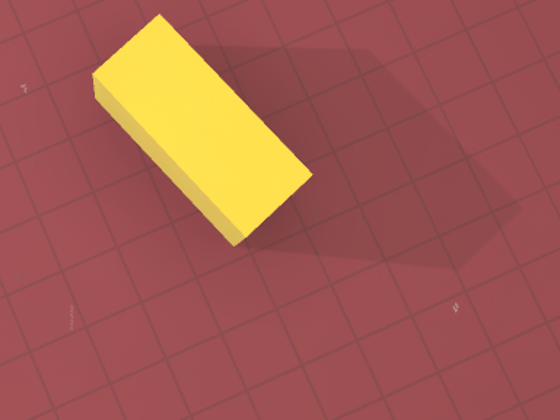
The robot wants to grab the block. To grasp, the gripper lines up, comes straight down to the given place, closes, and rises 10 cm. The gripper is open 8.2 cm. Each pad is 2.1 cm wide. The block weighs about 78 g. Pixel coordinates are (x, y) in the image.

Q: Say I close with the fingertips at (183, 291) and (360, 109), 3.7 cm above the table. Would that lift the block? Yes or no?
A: Yes
